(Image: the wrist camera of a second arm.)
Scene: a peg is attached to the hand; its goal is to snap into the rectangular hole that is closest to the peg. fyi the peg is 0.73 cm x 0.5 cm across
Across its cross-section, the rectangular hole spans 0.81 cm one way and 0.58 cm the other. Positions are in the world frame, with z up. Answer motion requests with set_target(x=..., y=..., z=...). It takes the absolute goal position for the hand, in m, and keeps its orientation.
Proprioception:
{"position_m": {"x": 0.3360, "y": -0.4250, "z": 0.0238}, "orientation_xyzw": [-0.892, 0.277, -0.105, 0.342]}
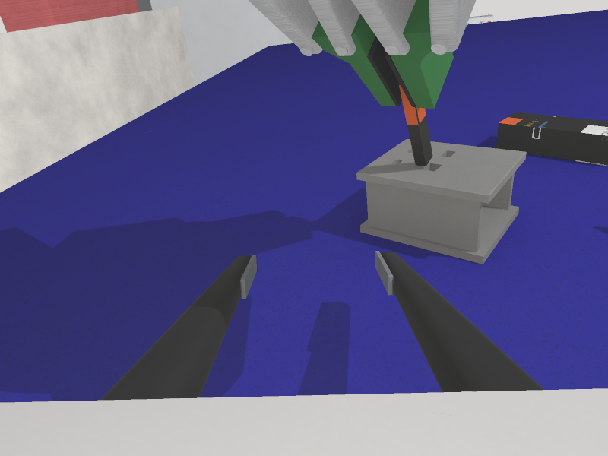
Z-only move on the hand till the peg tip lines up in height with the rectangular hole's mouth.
set_target(x=0.3360, y=-0.4250, z=0.0215)
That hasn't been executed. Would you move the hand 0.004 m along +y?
set_target(x=0.3360, y=-0.4210, z=0.0238)
